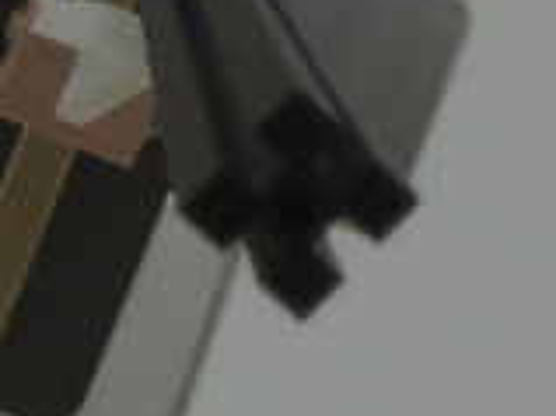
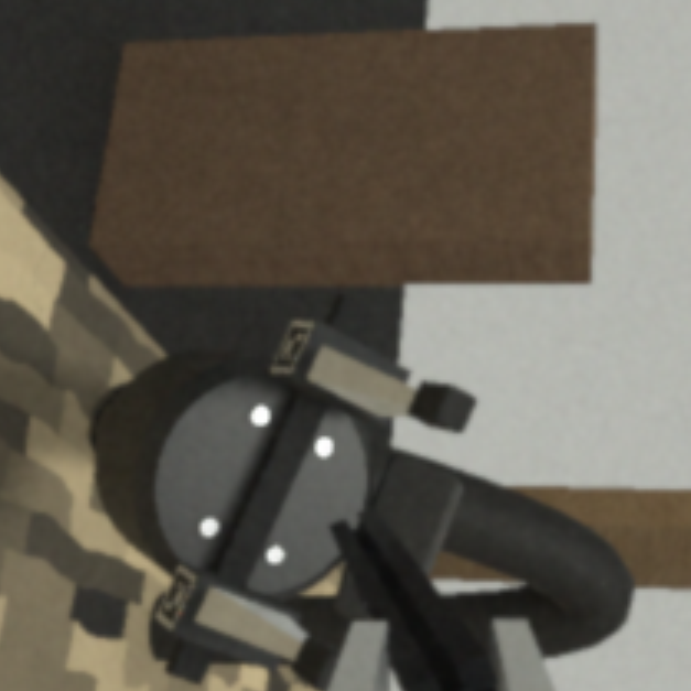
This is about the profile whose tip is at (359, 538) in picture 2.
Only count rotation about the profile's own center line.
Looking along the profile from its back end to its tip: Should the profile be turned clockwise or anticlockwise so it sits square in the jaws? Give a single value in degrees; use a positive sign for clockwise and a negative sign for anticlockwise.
19.8
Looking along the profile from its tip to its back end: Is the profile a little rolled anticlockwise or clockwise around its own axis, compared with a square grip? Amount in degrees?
clockwise, 19.8°
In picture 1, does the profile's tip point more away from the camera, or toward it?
toward
